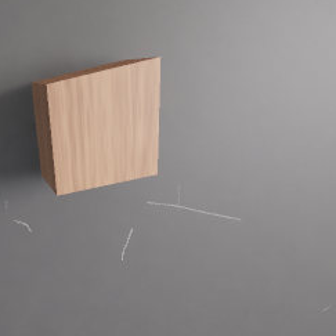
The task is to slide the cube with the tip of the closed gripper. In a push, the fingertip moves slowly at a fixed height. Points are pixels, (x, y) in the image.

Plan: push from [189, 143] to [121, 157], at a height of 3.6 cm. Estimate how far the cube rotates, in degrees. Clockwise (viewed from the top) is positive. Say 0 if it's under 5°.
27
